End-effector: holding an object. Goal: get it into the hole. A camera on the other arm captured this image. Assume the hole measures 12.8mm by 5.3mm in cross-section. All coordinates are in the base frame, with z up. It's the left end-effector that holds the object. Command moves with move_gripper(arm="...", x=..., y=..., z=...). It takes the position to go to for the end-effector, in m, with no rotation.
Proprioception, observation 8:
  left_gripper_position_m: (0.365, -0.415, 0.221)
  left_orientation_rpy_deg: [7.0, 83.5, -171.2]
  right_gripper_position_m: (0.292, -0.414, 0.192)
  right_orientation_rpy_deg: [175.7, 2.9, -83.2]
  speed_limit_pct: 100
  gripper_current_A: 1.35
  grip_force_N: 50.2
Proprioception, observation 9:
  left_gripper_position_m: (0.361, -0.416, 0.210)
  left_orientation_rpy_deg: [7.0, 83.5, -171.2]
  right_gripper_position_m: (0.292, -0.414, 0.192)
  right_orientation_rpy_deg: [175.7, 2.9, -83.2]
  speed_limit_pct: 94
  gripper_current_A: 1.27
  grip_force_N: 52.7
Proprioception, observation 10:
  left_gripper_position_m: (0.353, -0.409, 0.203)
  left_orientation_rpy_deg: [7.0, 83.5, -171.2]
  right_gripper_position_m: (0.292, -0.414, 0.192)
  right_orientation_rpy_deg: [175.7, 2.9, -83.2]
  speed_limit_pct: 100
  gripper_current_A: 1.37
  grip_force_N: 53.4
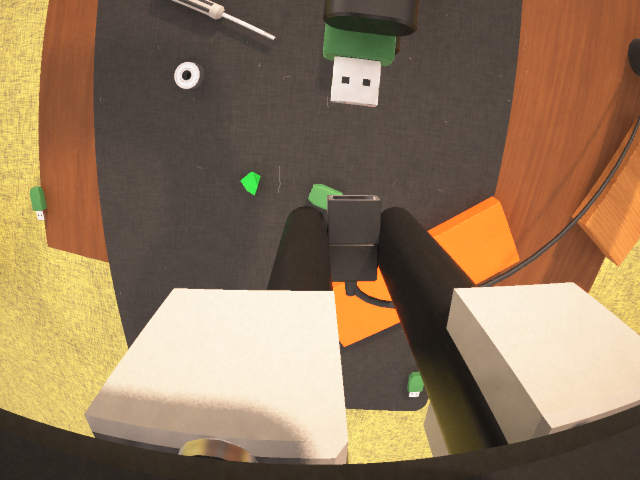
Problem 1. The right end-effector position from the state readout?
(0.292, -0.414, 0.192)
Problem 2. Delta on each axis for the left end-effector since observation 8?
(-0.012, 0.006, -0.018)
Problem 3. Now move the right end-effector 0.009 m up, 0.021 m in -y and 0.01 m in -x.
move_gripper(arm="right", x=0.282, y=-0.435, z=0.201)
